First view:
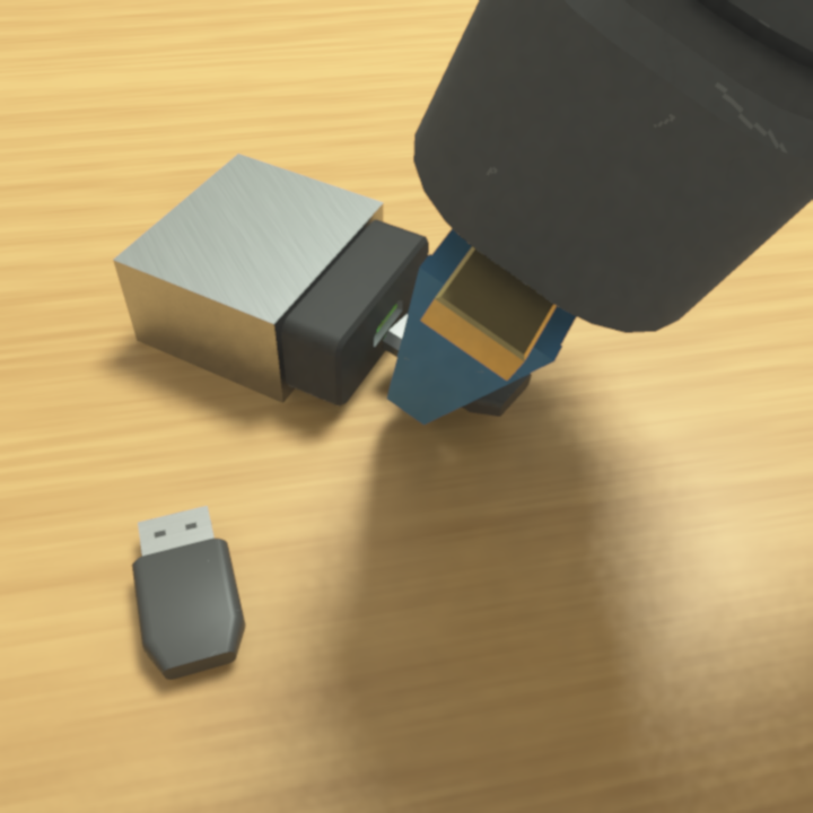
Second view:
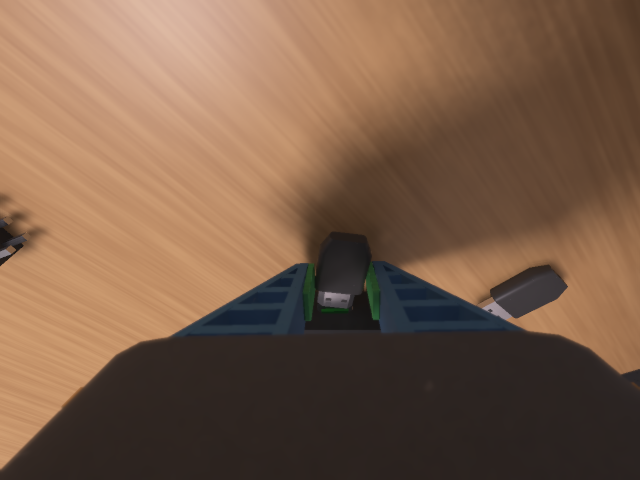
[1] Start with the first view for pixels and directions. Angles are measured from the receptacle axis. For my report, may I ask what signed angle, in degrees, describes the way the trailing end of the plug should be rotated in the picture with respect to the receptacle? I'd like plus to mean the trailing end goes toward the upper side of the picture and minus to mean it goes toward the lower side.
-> +10°

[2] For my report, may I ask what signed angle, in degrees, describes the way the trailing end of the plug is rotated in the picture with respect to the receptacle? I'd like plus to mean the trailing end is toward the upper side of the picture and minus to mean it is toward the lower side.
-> -10°

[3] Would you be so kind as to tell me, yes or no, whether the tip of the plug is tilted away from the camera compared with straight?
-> Yes

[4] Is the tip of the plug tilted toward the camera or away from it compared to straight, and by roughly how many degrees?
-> Away from the camera, 5°

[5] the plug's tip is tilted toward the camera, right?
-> no
